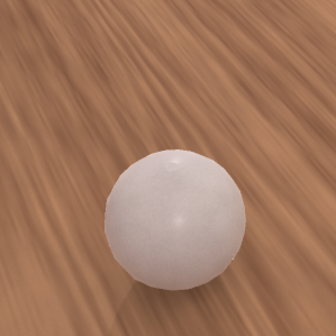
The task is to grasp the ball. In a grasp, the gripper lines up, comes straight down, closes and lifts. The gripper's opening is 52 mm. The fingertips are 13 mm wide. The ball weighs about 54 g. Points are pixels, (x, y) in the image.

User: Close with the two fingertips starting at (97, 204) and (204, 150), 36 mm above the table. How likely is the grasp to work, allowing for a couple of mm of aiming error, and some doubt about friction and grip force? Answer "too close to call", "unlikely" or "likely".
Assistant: unlikely
